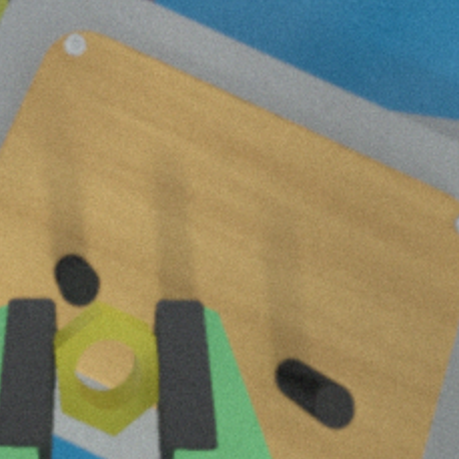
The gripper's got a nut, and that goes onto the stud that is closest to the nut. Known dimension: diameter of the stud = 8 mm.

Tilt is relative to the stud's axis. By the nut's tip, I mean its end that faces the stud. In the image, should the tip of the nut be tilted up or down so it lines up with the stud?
down

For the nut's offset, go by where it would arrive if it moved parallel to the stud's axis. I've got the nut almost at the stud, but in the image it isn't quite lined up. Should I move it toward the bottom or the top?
top
